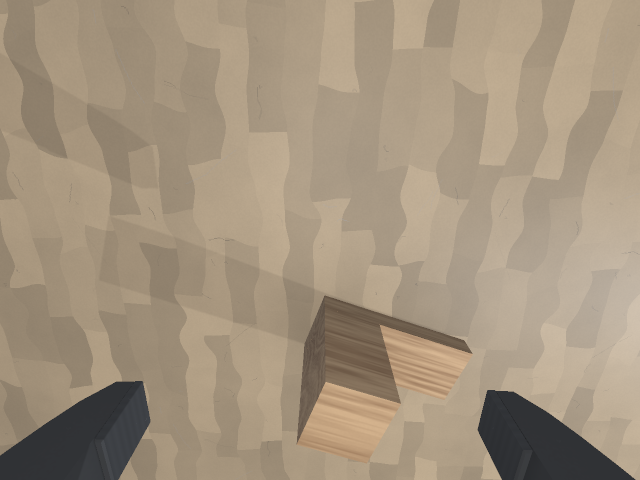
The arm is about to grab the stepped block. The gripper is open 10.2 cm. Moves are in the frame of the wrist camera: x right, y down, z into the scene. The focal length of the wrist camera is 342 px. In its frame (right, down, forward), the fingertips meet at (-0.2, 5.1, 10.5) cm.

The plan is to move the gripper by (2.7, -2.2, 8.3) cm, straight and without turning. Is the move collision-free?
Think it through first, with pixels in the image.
Path of the gripper's tip: (314, 405) to (365, 291)
Height above the table: 8.1 cm to -0.5 cm
After 7.6 cm, the body of the gripper hits the stepped block at (321, 391).
Answer: No

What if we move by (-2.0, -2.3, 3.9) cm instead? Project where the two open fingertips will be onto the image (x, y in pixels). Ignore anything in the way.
(146, 302) and (389, 308)

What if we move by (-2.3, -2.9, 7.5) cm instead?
(176, 278) and (370, 283)
